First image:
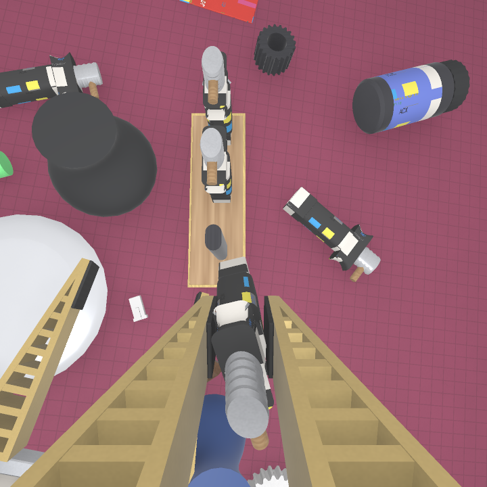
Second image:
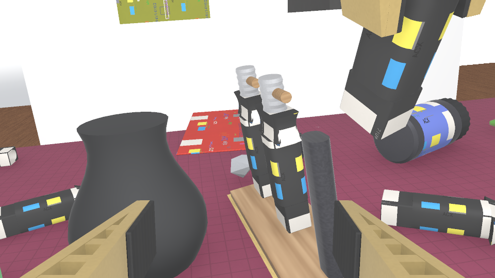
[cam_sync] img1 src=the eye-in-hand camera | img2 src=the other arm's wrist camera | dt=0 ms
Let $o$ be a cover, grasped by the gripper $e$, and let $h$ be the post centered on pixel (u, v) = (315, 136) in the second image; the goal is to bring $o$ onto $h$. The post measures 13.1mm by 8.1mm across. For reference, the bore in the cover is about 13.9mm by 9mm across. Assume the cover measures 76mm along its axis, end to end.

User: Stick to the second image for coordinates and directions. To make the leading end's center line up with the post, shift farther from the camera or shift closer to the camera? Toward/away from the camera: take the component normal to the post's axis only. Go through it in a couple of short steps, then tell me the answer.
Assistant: Leading end at [371, 116], post at [315, 136]
Gap along the axis ≈ 9.0 mm
Pushed straight on, it lands at [374, 143]
Its miss has a component of 12.6 px closer to the camera
Scale that way ≈ 1.07 px/mm
Offset = 12.6 / 1.07 = 11.8 mm
Answer: farther
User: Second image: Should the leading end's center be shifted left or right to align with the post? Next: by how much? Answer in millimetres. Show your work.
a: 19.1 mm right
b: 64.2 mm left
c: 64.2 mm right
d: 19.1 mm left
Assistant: Leading end at [371, 116], post at [315, 136]
Gap along the axis ≈ 9.0 mm
Pushed straight on, it lands at [374, 143]
Its miss has a component of 57.7 px right
Scale that way ≈ 3.02 px/mm
Offset = 57.7 / 3.02 = 19.1 mm
Answer: d
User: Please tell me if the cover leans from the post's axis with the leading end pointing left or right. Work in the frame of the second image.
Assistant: left
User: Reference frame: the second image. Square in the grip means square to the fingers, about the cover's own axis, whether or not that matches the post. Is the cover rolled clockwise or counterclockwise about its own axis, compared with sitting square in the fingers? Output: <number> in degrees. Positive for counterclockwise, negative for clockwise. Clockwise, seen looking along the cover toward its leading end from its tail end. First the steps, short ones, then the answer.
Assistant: Across its leading end, its midline runs from [352, 101] to [392, 133]
Square in the fingers, that would run from [357, 99] to [387, 135]
So it's rolled about 14° counterclockwise
Answer: 14
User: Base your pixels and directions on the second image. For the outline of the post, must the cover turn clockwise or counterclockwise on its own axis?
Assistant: clockwise
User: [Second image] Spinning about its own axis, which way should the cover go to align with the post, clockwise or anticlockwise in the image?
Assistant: It should go clockwise.
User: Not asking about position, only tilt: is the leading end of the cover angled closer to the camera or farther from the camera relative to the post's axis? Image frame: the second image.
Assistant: farther
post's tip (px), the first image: [213, 237]
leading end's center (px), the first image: [236, 275]
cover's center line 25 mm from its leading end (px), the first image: [238, 305]
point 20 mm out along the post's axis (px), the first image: [209, 230]
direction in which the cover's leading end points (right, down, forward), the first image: [-0.06, -0.36, 0.93]
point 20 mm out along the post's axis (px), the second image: [307, 82]
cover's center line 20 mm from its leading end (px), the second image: [390, 63]
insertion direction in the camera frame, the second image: [0.18, 0.93, 0.33]
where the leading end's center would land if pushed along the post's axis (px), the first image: [236, 276]
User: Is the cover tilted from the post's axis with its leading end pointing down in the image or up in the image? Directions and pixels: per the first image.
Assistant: up
